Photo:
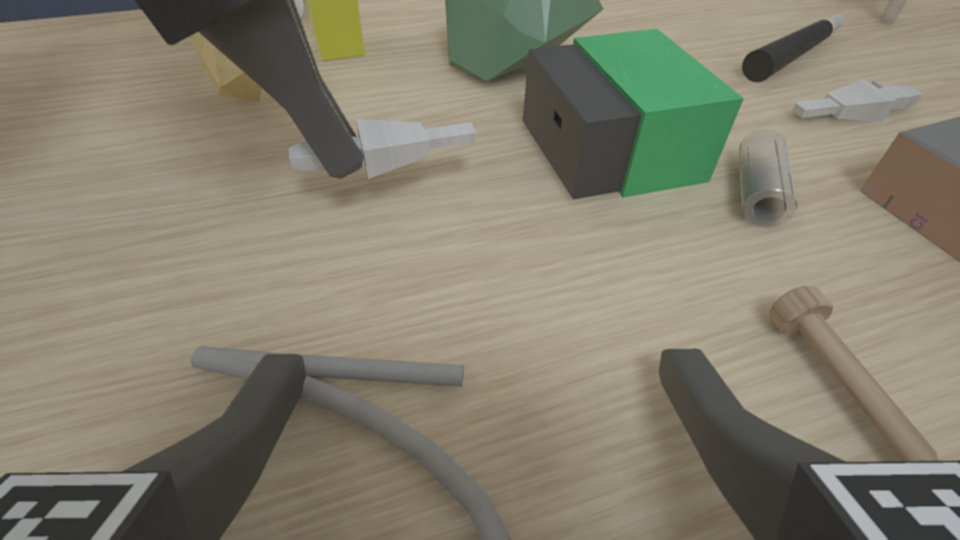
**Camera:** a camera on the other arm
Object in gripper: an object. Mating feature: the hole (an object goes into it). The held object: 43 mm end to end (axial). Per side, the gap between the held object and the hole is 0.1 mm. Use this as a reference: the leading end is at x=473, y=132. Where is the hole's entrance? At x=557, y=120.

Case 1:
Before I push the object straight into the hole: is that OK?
Yes. It's lined up and straight, so push it straight in.
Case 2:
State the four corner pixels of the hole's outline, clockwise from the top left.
x=554, y=110, x=561, y=120, x=560, y=130, x=552, y=120
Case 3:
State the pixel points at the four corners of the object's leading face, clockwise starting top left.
x=470, y=122, x=476, y=132, x=476, y=142, x=470, y=131
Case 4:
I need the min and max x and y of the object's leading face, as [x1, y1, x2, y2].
[470, 122, 476, 142]
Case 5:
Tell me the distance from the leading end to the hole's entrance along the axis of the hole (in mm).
22.0 mm
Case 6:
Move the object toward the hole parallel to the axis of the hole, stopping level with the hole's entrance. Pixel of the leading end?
x=557, y=120
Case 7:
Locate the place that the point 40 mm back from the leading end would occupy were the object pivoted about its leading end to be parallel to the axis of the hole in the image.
x=305, y=156
